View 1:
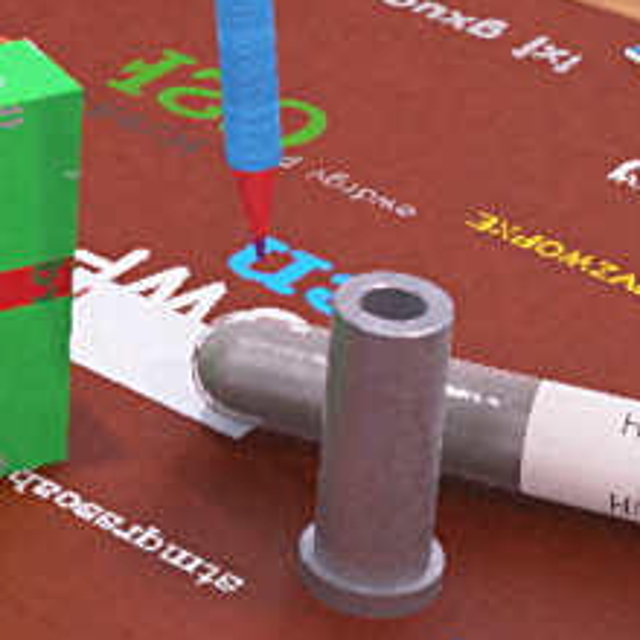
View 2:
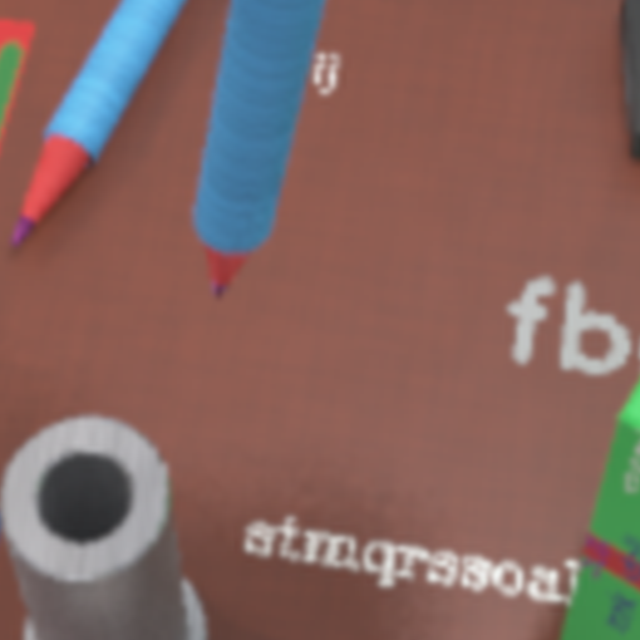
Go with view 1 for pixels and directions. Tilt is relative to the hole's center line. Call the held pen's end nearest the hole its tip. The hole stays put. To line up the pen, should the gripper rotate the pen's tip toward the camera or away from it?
Rotate the tip 3° away from the camera.
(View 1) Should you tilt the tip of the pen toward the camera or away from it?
away
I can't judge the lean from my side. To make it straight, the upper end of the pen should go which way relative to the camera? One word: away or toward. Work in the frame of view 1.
toward
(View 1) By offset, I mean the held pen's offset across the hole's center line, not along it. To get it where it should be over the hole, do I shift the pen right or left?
right
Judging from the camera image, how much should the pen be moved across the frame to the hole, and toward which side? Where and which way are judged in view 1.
19.9 mm toward the right
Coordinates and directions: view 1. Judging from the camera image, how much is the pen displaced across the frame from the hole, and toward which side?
19.9 mm toward the left
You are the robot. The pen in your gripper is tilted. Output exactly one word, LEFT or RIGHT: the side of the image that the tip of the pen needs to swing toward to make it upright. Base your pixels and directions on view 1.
LEFT
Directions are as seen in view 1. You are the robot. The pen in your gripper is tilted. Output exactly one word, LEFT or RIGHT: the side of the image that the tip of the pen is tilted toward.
RIGHT
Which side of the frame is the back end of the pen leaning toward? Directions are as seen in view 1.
Left
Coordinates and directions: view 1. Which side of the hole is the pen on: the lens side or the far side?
the lens side
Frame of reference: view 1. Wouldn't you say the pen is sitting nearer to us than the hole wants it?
Yes
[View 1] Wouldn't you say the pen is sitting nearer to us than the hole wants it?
Yes
